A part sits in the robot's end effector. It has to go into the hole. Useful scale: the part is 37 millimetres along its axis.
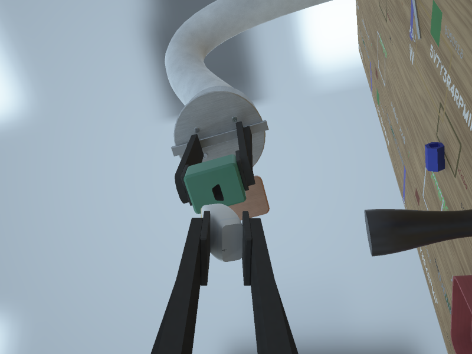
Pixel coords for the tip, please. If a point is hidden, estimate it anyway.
(204, 213)

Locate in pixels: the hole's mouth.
(217, 193)

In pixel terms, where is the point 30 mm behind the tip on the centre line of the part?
(226, 236)

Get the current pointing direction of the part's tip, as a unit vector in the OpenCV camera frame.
[-0.37, -0.19, 0.91]

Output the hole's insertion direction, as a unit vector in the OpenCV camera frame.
[-0.02, -0.29, 0.96]

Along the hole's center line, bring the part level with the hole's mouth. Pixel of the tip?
(207, 193)

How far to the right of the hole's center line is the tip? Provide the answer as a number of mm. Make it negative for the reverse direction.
-5

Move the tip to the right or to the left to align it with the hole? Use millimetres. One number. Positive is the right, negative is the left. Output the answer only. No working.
5

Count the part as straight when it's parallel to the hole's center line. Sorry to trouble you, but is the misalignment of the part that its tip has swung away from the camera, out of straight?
Yes

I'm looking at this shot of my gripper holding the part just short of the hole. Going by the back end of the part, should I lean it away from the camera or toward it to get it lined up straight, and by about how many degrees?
Away from the camera, 7°

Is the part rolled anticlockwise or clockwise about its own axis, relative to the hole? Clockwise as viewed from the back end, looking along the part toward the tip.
clockwise

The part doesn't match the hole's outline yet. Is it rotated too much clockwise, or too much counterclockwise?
It's rotated too much clockwise.

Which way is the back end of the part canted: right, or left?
It's canted right.
